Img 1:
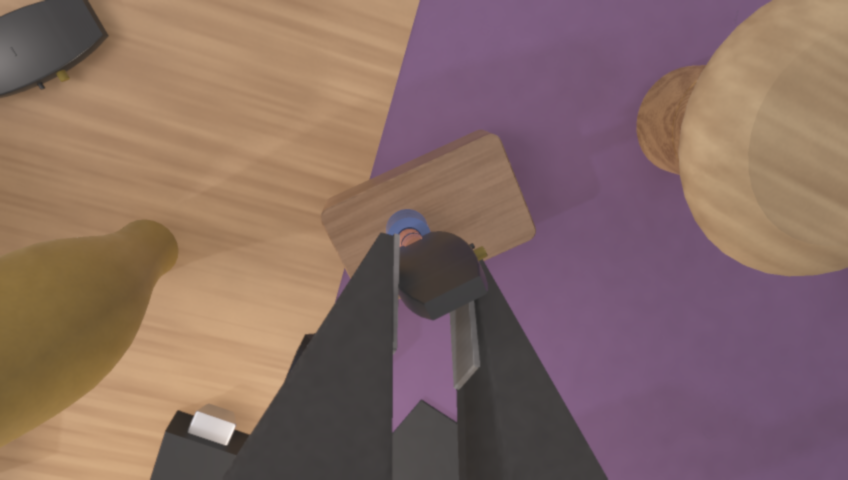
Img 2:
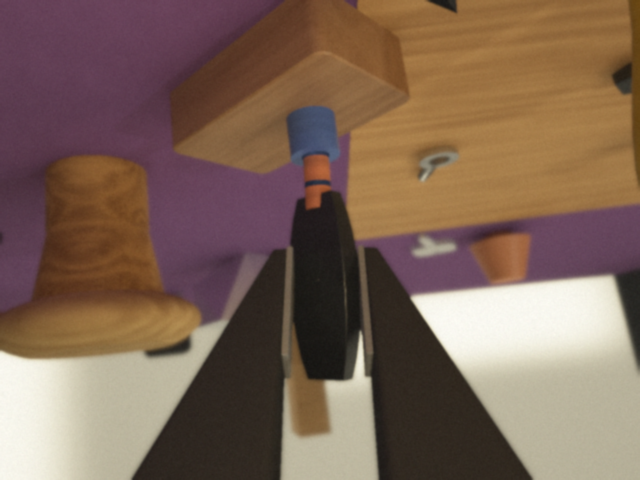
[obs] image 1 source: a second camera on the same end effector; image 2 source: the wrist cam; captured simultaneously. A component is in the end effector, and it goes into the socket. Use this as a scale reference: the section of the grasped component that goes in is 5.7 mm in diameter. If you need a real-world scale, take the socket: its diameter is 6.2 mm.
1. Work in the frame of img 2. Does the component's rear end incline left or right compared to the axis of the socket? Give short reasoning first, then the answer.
Tip at (315, 158)
30 mm back along its center line: (324, 297)
If it were straight, that would be at (334, 295)
The difference has a component of 9.6 px left
At about 4.85 px/mm, that's 9.6 / 4.85 = 2.0 mm
Its rear end leans asin(2.0 / 30) = 4° that way, so its tip points right
Final answer: Left
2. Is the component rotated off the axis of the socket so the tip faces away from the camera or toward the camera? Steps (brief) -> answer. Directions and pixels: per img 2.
Tip at (315, 158)
30 mm back along its center line: (324, 297)
If it were straight, that would be at (334, 295)
The difference has a component of 1.9 px away from the camera
At about 0.63 px/mm, that's 1.9 / 0.63 = 3.0 mm
Its rear end leans asin(3.0 / 30) = 6° that way, so its tip points toward the camera
Final answer: Toward
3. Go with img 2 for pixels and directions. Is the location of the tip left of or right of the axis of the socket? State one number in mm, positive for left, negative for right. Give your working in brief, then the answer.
Tip at (315, 158), socket at (315, 156)
Gap along the axis ≈ 0.5 mm
Pushed straight in, it lands at (315, 156)
Its miss has a component of 0.1 px right
Scale that way ≈ 4.6 px/mm
Offset = 0.1 / 4.6 = 0.0 mm
Final answer: 0.0
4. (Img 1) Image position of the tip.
(409, 240)
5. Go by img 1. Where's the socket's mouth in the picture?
(409, 239)
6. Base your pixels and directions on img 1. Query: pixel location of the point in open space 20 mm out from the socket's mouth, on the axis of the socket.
(415, 265)
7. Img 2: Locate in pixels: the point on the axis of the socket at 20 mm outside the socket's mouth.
(327, 245)
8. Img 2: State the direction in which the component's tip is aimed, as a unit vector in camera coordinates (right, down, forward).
[-0.06, -0.99, 0.14]
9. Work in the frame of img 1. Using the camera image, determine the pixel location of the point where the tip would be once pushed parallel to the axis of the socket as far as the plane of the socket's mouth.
(409, 239)
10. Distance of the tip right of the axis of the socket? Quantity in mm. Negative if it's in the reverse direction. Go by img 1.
0.0
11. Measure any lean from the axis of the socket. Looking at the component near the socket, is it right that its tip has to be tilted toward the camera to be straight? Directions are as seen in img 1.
Yes
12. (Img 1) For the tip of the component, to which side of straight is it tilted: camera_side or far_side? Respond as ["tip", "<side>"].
["tip", "far_side"]
